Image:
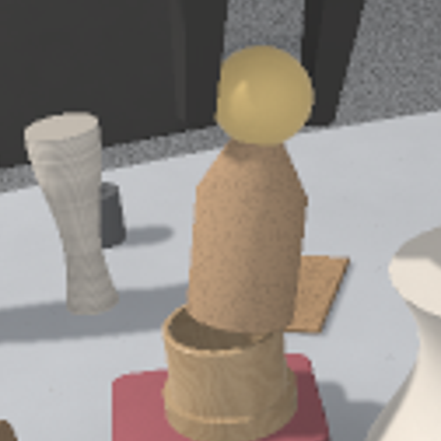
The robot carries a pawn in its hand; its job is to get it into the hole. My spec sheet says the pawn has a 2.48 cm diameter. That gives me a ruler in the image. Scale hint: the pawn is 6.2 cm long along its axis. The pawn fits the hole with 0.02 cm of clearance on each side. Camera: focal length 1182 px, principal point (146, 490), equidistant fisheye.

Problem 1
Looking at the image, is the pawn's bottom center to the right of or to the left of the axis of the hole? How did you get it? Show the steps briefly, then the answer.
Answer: Bottom at (240, 314), hole at (222, 322)
Gap along the axis ≈ 3.0 mm
Pushed straight in, it lands at (241, 325)
Its miss has a component of 18.5 px to the right
Scale that way ≈ 4.31 px/mm
Offset = 18.5 / 4.31 = 4.3 mm
Final answer: Right

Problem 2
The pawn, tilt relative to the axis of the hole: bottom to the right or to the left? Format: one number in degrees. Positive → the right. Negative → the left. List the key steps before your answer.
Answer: Bottom at (240, 314)
50 mm back along its center line: (261, 100)
If it were straight, that would be at (216, 110)
The difference has a component of 45.8 px to the right
At about 4.7 px/mm, that's 45.8 / 4.7 = 9.7 mm
Its tail end leans asin(9.7 / 50) = 11° that way, so its bottom points to the left
Final answer: -11

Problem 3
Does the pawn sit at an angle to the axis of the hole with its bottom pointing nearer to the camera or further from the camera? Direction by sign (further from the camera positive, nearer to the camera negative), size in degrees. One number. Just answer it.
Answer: -8

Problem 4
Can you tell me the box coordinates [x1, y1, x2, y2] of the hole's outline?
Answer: [168, 296, 276, 350]

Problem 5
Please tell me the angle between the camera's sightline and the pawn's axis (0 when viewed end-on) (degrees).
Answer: 69

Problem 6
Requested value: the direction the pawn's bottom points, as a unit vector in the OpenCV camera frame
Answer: [-0.06, 0.87, 0.49]
